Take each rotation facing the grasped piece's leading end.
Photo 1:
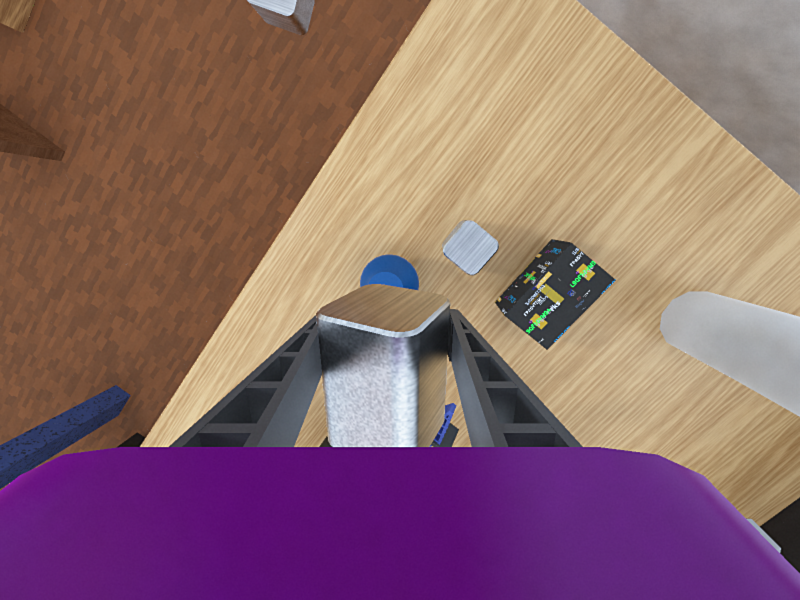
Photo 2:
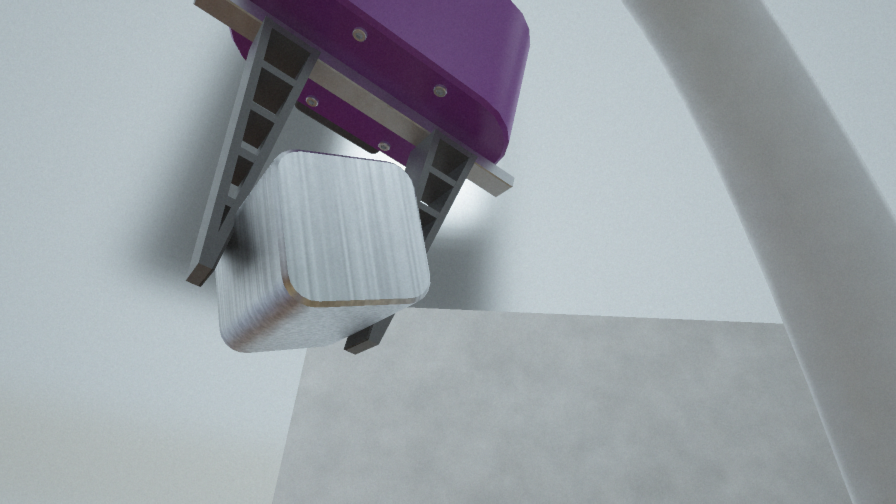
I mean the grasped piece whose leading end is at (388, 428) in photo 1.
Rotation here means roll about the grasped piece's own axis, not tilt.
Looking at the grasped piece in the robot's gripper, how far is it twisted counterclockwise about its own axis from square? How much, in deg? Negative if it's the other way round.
27.3
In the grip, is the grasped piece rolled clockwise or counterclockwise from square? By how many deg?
27.3° counterclockwise
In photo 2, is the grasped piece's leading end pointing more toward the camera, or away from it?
toward
